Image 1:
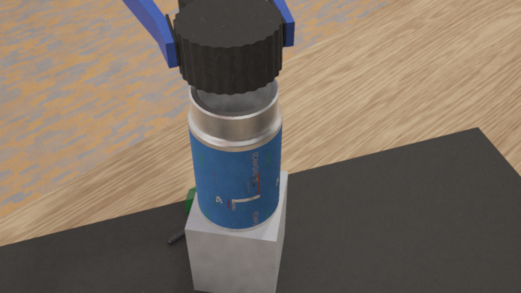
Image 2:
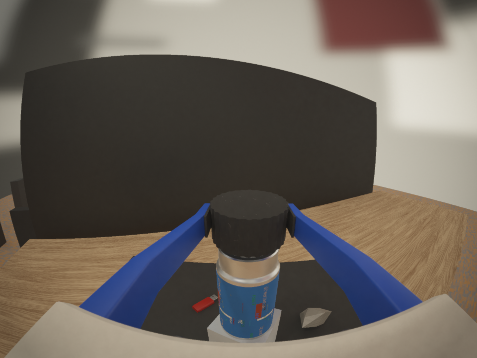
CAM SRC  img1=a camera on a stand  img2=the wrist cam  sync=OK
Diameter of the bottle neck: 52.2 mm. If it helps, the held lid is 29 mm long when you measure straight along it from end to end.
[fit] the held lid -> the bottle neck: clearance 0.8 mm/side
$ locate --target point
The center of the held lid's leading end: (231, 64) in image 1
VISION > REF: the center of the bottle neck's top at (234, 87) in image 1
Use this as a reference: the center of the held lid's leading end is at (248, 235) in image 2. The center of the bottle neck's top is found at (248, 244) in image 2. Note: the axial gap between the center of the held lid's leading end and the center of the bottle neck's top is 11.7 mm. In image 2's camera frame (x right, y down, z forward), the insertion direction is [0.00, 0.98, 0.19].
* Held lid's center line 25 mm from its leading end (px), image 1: (228, 25)
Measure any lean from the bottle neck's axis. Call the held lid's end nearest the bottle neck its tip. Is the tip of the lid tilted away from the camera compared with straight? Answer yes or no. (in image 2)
yes
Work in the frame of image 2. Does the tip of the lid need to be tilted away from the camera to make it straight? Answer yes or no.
no
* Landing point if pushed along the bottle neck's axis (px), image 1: (231, 80)
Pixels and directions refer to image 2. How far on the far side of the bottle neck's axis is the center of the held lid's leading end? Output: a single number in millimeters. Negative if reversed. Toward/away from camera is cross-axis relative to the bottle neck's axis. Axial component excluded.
-6.3
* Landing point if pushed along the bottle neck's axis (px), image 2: (248, 247)
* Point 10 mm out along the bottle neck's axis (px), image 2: (248, 233)
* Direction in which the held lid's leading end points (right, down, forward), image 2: [0.00, 0.97, 0.26]
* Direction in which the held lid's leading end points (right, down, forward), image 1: [0.02, 0.75, 0.67]
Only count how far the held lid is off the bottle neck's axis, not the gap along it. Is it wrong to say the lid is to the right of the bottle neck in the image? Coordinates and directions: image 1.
Yes
